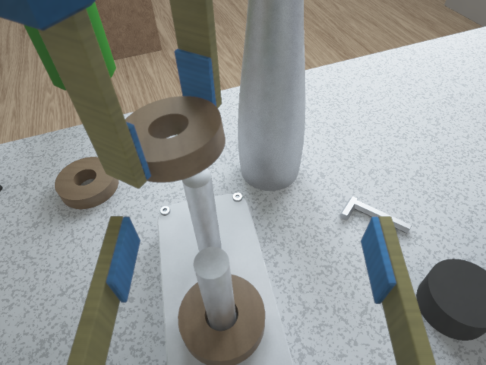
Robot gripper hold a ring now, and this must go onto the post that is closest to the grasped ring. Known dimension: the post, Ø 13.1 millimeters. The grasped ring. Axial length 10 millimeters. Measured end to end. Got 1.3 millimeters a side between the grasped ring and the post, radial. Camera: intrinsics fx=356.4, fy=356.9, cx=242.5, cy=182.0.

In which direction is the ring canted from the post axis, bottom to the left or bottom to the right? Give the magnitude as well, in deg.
right, 4°
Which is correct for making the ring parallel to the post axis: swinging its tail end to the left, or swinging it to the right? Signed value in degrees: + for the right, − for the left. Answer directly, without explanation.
4
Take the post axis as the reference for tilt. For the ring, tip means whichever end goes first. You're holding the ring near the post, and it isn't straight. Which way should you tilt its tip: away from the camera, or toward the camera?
away
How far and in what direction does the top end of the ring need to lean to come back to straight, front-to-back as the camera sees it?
5° toward the camera
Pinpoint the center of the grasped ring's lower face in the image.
(175, 146)
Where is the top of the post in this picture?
(196, 176)
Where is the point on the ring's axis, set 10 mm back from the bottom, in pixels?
(168, 126)
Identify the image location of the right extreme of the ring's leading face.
(224, 134)
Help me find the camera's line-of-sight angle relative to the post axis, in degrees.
43°
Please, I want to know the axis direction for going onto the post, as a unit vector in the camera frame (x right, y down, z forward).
[0.03, 0.66, 0.75]
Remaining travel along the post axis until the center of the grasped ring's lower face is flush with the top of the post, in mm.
18.9 mm
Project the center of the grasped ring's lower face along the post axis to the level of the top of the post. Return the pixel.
(183, 178)
